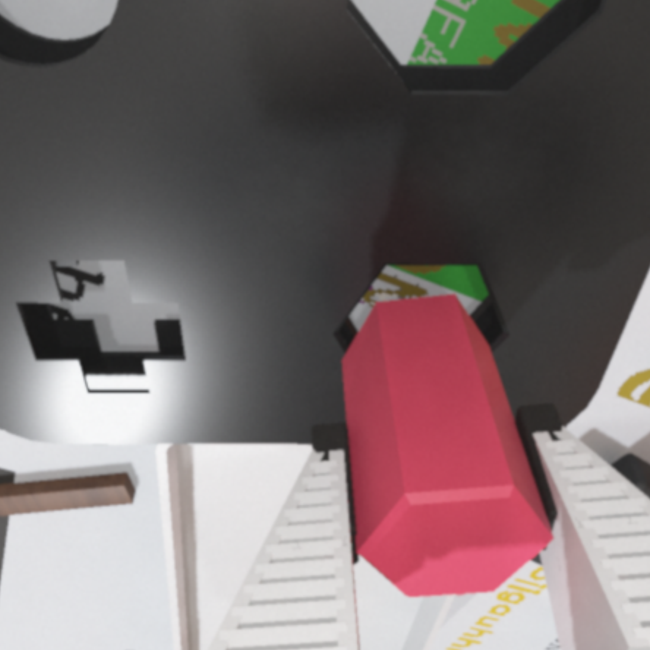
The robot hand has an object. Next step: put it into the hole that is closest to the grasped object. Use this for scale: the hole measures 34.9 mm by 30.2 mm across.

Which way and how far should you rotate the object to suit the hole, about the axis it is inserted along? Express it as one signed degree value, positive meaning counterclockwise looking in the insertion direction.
-7°
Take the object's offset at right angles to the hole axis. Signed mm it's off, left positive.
2.1 mm
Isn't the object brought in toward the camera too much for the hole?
No
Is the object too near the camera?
No
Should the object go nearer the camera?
Yes
